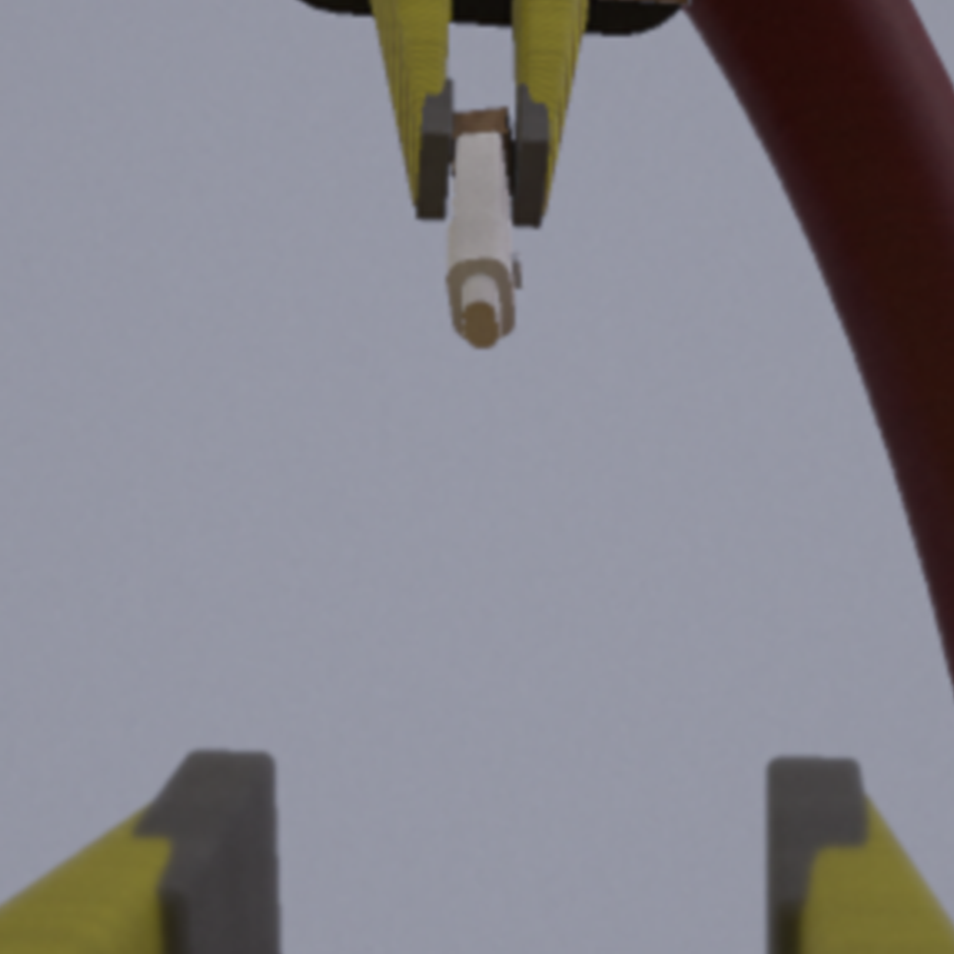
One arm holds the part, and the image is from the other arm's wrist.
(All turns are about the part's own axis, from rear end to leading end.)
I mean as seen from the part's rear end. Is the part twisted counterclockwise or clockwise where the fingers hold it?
Clockwise
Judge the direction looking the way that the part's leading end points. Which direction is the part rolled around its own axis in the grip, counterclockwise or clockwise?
Clockwise
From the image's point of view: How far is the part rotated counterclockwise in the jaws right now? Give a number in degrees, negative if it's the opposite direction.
11
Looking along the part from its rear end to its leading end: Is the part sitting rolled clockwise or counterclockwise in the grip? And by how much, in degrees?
Clockwise, 11°
